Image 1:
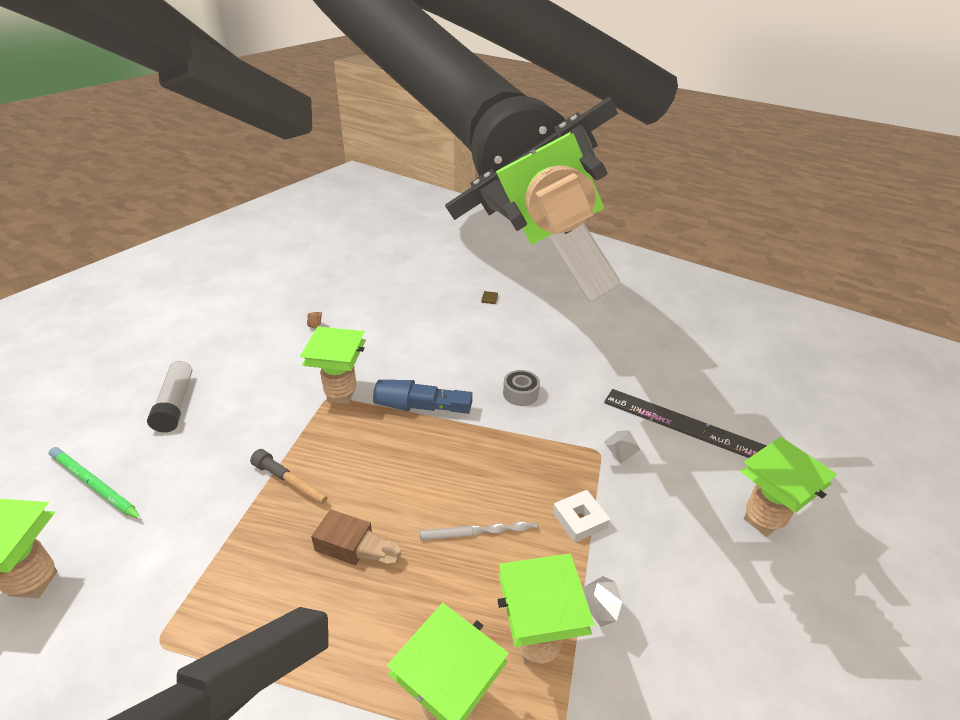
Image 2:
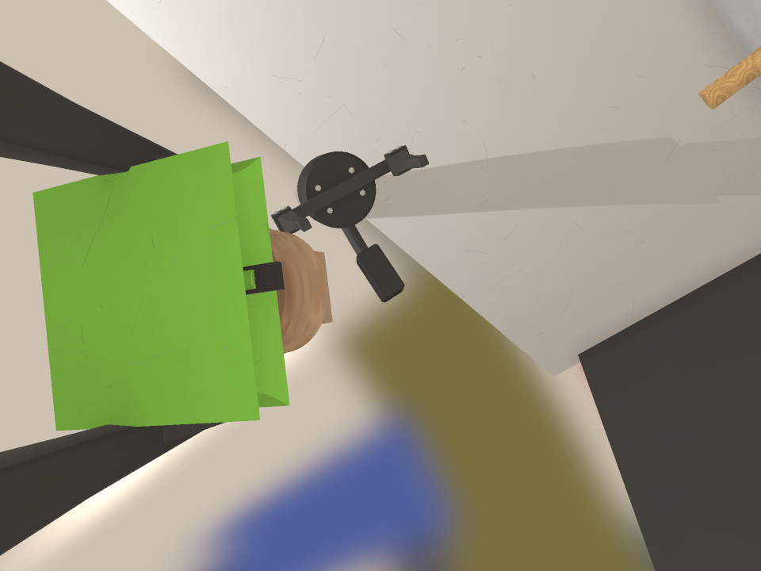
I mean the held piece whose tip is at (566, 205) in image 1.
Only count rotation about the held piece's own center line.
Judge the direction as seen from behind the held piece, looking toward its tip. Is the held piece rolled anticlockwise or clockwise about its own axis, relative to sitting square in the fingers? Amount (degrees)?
anticlockwise, 5 deg

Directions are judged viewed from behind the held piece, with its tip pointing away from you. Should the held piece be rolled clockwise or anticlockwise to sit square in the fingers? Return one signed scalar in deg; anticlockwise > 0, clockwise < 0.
-5

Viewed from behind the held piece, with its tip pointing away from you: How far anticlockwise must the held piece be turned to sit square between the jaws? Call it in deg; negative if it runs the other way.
-5
